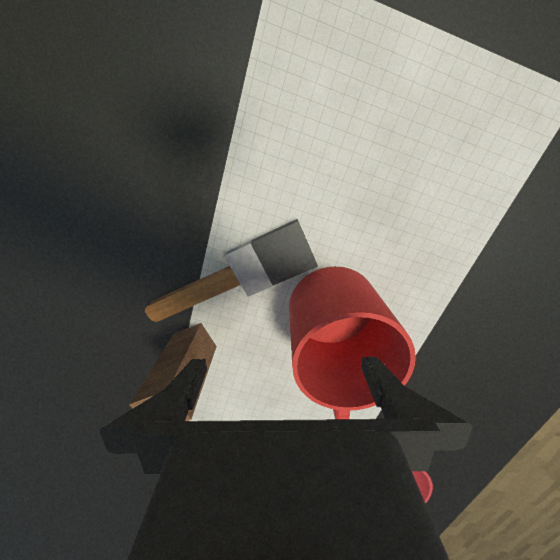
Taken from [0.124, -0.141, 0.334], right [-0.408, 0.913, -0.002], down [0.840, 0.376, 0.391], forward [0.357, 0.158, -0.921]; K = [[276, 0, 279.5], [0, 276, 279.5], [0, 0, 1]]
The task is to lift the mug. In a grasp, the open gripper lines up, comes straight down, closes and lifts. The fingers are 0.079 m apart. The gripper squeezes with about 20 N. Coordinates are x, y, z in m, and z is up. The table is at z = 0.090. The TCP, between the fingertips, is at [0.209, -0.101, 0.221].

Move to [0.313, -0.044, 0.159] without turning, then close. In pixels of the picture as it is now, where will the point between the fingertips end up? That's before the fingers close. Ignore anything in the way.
[293, 423]

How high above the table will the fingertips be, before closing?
0.069 m

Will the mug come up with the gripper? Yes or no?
No

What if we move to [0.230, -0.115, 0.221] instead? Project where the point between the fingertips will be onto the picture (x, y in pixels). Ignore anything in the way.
[244, 383]

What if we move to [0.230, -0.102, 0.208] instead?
[267, 374]

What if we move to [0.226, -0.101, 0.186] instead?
[271, 347]

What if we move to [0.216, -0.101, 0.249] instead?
[277, 420]

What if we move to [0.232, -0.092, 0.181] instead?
[281, 353]

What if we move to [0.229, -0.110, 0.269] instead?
[242, 482]

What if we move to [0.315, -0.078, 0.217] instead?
[250, 486]

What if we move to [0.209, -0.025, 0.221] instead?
[409, 408]
